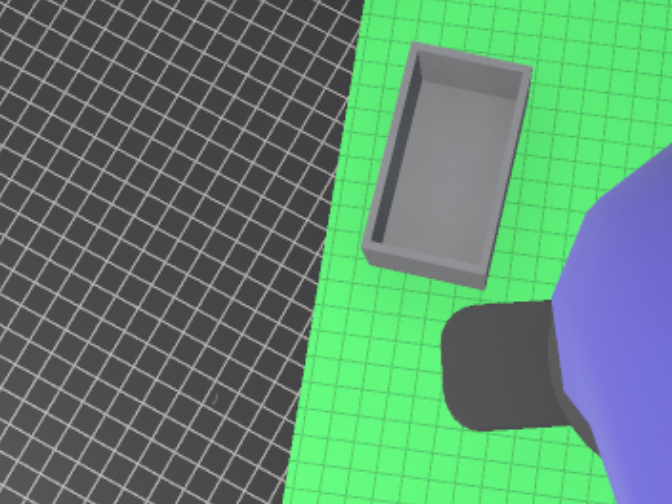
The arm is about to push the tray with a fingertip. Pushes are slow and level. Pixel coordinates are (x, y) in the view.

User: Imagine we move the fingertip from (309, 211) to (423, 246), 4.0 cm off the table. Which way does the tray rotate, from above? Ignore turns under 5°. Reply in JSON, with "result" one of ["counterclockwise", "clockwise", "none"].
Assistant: {"result": "counterclockwise"}
